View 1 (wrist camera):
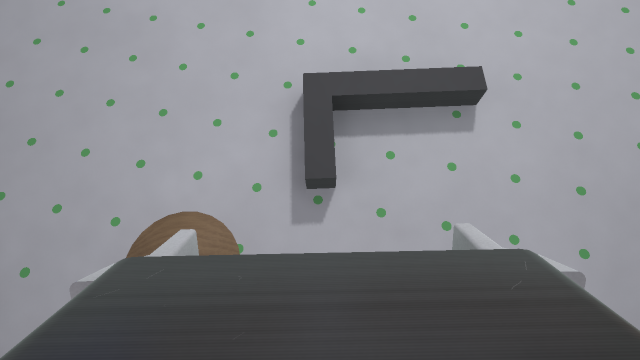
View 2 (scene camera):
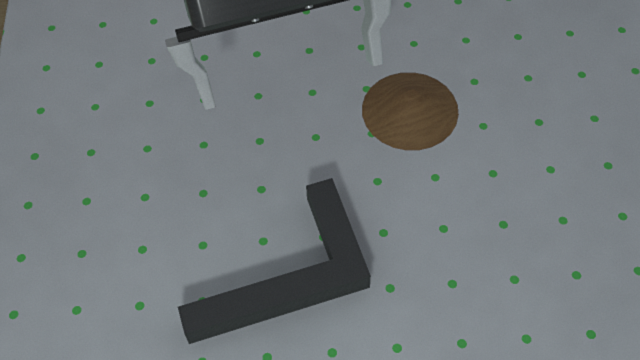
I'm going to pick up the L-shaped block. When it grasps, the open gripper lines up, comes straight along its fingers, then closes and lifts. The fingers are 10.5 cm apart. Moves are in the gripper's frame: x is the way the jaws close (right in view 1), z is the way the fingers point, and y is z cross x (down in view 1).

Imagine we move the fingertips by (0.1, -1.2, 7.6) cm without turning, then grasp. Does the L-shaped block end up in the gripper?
Yes
